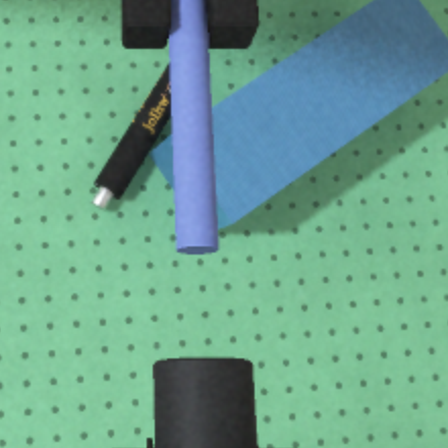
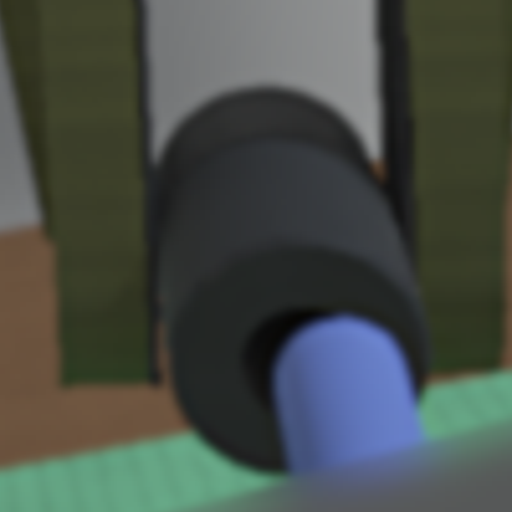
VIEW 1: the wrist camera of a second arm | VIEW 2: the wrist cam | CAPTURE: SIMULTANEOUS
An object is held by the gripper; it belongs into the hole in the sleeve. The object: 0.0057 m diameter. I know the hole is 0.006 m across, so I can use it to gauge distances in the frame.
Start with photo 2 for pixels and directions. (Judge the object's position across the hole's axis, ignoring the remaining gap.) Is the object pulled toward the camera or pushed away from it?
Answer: pulled
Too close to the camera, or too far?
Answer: Too close.
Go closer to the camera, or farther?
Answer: Farther.
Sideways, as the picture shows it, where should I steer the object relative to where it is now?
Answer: Further left
